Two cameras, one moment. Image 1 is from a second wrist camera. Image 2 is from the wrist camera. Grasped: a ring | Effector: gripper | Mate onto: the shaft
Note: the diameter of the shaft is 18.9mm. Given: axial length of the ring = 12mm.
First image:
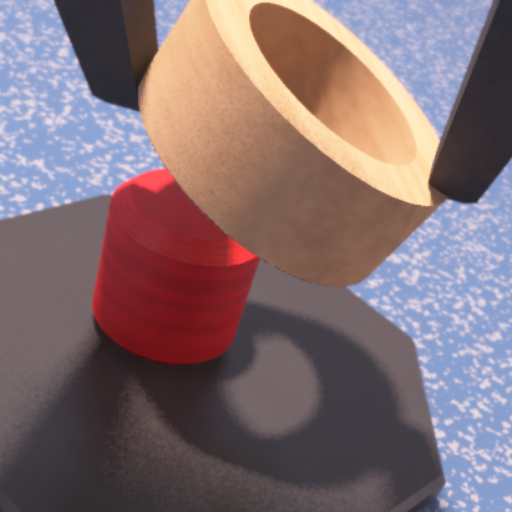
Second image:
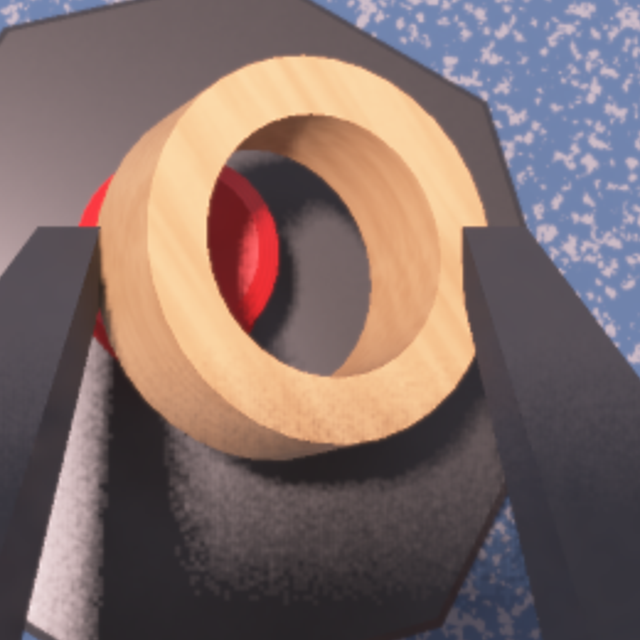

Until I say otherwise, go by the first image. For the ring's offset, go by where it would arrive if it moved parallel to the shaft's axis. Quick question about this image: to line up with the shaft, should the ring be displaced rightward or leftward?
It should be displaced leftward.
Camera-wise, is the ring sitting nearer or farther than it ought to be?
nearer
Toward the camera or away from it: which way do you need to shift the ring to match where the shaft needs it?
Away
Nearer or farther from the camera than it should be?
nearer
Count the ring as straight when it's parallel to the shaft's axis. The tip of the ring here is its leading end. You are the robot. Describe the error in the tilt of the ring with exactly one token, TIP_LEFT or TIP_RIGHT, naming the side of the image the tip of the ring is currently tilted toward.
TIP_LEFT
